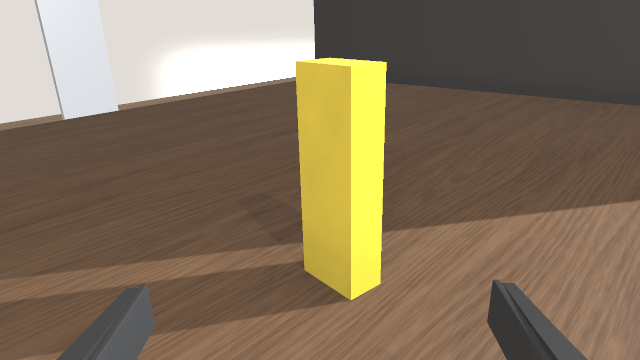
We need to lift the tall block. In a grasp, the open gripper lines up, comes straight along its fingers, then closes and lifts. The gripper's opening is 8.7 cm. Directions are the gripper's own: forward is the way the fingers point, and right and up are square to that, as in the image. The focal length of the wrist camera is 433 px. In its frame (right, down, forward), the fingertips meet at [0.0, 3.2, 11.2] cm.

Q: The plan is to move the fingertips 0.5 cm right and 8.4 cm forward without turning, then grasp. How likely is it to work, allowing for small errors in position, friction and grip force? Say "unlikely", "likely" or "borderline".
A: borderline

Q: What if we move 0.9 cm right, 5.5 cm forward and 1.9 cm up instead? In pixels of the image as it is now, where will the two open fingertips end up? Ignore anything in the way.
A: [226, 166] and [467, 162]

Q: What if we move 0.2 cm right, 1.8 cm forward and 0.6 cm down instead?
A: [183, 285] and [472, 281]

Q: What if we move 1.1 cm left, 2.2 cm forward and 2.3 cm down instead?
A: [156, 322] and [423, 319]

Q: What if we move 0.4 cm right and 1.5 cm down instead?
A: [175, 350] and [497, 346]

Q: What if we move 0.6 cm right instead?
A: [173, 304] and [511, 300]

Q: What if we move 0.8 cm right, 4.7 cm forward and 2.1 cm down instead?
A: [227, 273] and [459, 270]
